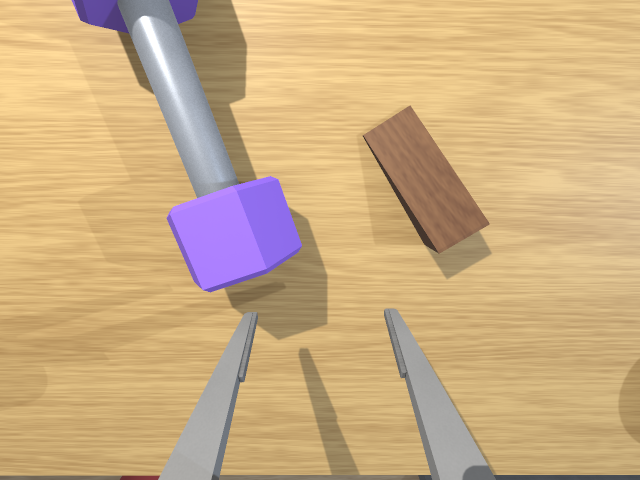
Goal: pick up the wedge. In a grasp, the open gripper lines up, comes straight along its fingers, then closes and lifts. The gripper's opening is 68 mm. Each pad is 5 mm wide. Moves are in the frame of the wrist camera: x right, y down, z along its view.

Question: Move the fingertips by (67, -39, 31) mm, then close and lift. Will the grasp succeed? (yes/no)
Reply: no

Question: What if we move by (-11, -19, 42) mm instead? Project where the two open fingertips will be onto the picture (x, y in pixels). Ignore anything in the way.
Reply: (253, 271) and (354, 269)

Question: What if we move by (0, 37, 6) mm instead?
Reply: (260, 378) and (382, 374)
